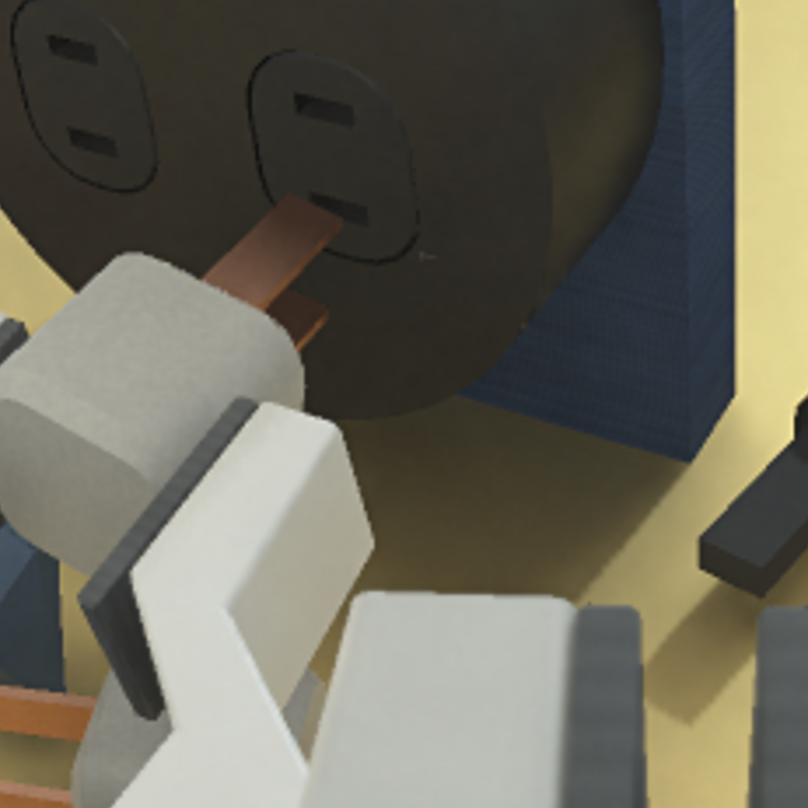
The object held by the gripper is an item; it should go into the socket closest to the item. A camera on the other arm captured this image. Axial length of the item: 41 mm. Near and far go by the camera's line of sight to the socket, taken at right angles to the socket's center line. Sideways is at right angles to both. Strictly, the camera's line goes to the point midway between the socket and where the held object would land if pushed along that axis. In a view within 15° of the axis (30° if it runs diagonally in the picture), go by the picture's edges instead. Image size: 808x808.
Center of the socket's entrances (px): (331, 160)
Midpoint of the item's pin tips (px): (310, 255)
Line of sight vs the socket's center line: 48.2°
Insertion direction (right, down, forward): [0.41, -0.50, 0.76]
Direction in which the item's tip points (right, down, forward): [0.38, -0.50, 0.78]
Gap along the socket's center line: 10.9 mm
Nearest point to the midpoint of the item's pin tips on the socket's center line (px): (274, 214)
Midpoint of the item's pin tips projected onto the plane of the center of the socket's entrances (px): (366, 199)
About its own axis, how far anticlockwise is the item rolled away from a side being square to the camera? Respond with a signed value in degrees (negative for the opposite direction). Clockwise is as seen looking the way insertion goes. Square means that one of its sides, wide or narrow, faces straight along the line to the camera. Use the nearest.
26.1
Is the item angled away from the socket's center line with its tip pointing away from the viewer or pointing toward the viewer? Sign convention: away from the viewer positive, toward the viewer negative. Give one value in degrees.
2.1
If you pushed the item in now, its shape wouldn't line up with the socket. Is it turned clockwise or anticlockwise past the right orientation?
It's turned clockwise past it.
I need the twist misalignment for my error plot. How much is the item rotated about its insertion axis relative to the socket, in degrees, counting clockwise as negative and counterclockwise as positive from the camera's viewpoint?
-14.8°
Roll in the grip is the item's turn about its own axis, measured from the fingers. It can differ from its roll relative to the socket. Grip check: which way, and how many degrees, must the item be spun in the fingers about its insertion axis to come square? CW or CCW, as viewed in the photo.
CCW 15.6°
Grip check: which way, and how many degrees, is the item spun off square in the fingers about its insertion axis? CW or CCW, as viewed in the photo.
CW 15.6°
